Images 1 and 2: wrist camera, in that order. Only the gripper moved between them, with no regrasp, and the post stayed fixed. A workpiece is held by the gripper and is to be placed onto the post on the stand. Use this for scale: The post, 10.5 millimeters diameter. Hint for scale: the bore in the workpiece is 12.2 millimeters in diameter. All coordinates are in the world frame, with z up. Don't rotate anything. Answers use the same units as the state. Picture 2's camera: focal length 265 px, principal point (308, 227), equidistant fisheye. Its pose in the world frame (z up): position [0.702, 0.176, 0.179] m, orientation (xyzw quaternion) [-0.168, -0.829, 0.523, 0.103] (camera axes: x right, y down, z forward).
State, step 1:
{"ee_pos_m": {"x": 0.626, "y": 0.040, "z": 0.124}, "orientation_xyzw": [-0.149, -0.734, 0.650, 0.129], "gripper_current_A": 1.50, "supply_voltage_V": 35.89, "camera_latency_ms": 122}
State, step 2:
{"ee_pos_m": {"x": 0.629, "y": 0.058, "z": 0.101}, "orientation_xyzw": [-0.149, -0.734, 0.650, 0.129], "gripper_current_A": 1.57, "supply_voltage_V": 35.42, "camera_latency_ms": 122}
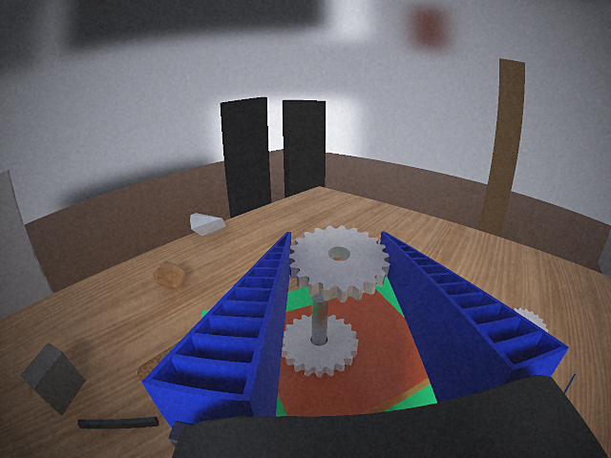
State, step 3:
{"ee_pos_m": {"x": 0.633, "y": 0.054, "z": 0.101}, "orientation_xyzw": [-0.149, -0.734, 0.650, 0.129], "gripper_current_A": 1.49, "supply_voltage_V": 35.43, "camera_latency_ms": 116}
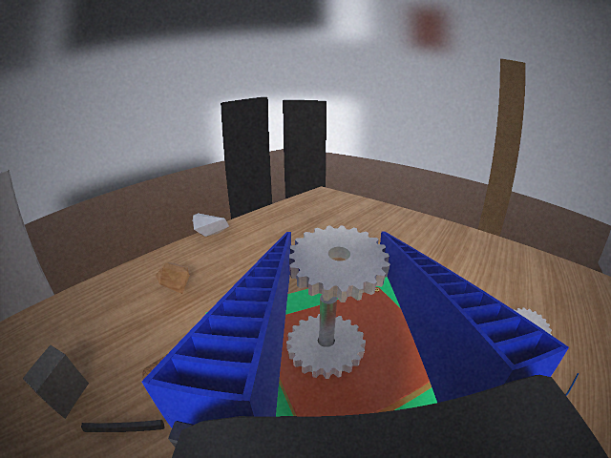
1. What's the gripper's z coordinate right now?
0.101 m
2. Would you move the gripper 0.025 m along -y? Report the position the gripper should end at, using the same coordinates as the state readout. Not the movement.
{"x": 0.633, "y": 0.029, "z": 0.101}
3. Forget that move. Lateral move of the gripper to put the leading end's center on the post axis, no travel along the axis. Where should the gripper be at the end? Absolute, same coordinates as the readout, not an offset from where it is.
{"x": 0.637, "y": 0.052, "z": 0.101}
